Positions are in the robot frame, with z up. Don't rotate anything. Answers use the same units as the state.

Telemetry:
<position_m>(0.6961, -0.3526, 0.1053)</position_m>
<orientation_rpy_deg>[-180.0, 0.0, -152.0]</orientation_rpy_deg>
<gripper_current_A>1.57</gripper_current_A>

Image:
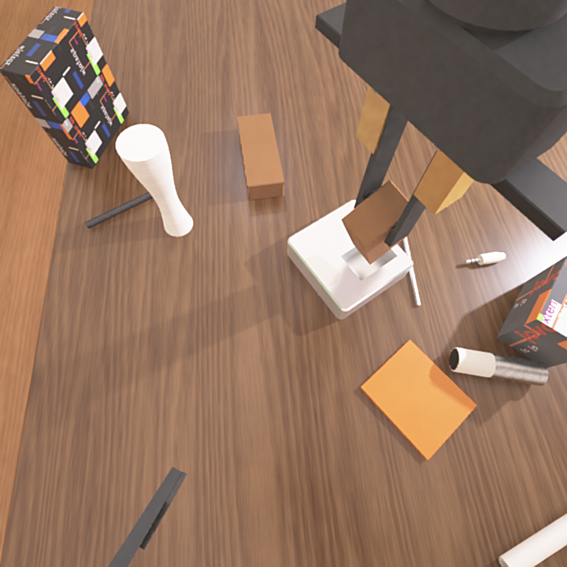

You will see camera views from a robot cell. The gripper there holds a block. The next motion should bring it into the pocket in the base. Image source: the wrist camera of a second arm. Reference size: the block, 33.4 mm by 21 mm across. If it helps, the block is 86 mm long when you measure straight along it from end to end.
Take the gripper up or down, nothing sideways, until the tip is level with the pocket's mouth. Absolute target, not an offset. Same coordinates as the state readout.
(0.6961, -0.3526, 0.0828)

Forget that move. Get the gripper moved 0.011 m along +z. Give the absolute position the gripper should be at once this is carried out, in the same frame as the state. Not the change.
(0.6961, -0.3526, 0.1163)
